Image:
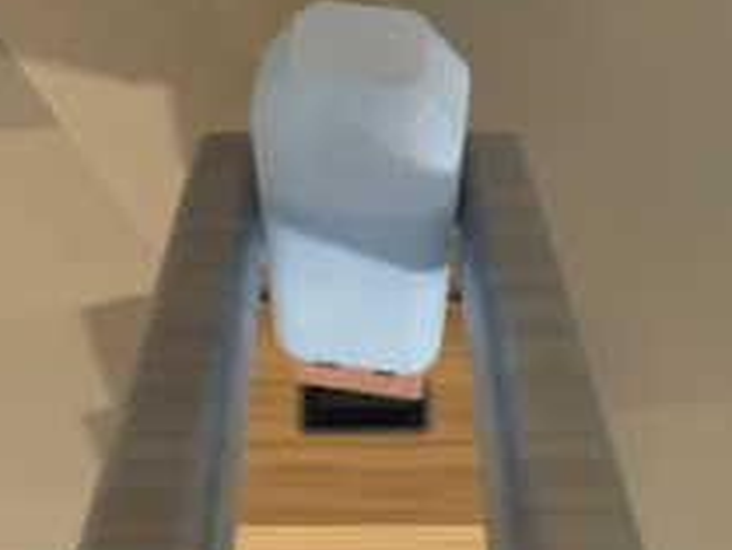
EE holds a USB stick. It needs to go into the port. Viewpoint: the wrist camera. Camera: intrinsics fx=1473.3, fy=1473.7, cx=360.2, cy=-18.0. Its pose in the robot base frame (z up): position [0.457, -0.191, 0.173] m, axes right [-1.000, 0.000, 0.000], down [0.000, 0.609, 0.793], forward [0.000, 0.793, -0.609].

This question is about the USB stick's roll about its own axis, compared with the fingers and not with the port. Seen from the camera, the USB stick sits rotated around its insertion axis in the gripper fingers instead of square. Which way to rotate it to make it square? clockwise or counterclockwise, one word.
counterclockwise

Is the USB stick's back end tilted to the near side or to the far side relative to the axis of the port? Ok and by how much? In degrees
0°

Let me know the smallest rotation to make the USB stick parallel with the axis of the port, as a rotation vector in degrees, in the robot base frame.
[0, 0, 0]

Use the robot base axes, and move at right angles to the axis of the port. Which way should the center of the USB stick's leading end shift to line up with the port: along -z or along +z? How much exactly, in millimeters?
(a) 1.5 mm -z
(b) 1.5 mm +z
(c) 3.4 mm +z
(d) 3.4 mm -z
d

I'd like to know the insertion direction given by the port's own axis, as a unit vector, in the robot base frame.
[0.00, 1.00, 0.00]

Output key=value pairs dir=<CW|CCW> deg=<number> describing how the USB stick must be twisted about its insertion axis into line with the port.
dir=CCW deg=9

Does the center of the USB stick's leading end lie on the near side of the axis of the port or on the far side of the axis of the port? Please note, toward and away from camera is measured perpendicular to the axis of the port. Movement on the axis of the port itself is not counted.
Near side

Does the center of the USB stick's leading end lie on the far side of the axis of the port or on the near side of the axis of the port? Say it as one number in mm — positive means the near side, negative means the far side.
+3.4

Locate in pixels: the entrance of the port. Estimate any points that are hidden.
(364, 405)

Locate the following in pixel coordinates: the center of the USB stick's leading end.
(360, 369)

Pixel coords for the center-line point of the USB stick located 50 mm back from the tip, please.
(360, 70)

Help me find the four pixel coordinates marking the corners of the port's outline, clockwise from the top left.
(305, 382), (424, 382), (425, 429), (304, 429)

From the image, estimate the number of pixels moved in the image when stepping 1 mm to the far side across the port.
9.2

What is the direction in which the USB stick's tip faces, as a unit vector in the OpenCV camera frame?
[0.00, 0.61, 0.79]

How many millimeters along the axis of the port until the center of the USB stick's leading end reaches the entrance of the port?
17.7 mm

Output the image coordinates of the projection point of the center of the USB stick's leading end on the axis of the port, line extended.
(365, 334)

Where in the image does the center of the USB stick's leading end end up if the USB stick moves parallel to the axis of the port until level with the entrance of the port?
(360, 437)
